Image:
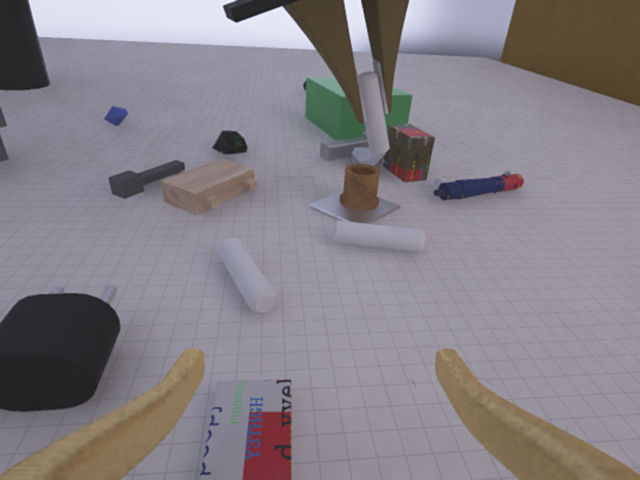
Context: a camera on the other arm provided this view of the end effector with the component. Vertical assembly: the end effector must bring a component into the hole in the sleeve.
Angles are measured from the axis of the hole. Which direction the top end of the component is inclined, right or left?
It is inclined to the left.
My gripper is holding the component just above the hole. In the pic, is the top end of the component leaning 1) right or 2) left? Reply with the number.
2
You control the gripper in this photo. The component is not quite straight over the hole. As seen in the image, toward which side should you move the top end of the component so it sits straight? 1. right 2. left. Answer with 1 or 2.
1
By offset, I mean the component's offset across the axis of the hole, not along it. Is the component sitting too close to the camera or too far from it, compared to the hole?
Too far
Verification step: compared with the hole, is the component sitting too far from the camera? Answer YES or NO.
YES
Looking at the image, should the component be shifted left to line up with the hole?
Yes
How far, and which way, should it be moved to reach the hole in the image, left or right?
9.1 mm left
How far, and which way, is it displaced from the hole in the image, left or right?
9.1 mm right
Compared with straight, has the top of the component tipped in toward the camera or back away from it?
It has tipped 10 degrees in toward the camera.
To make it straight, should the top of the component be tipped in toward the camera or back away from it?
It should be tipped 10 degrees back away from the camera.
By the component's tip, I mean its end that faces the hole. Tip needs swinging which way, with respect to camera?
Toward the camera.
